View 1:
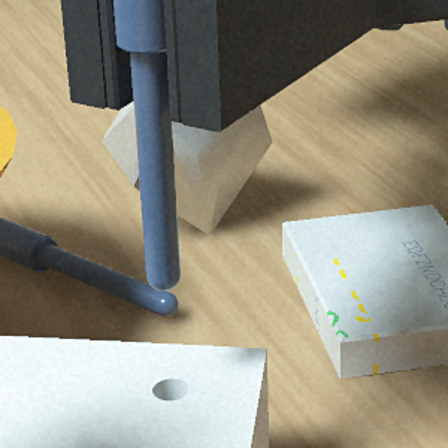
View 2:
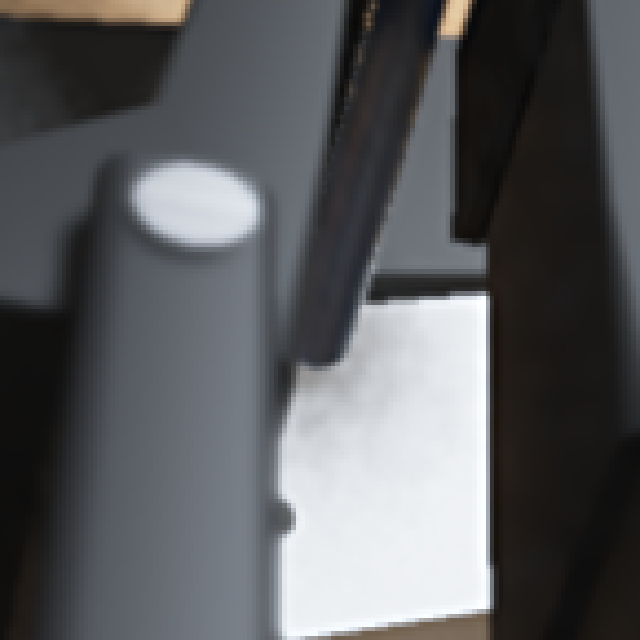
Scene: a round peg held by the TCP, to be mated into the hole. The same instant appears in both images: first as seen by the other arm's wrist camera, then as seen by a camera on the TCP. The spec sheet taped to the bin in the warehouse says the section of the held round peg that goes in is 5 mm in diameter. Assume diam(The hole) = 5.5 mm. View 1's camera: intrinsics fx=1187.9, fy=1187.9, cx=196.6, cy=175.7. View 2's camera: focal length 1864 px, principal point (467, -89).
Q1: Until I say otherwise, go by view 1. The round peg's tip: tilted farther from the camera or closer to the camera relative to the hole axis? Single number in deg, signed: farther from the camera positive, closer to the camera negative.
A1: 0
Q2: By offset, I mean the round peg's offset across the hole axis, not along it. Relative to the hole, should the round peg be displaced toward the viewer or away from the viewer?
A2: Toward the viewer
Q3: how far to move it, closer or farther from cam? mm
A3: closer, 1 mm
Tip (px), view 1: (164, 288)
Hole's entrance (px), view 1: (170, 389)
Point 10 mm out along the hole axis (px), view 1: (167, 333)
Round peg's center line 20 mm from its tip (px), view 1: (156, 163)
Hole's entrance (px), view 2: (262, 515)
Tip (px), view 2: (312, 361)
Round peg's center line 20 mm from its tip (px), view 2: (371, 147)
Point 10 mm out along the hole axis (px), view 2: (287, 422)
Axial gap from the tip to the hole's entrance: 17 mm
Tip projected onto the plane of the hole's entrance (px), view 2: (268, 524)
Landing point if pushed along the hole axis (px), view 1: (170, 385)
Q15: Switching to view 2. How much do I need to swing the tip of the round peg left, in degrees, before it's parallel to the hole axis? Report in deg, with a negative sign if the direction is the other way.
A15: 0
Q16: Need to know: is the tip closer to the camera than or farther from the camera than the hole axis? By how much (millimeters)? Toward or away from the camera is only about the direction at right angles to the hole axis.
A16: 1 mm closer
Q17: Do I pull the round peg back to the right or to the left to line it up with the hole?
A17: left
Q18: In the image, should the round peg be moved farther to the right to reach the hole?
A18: No
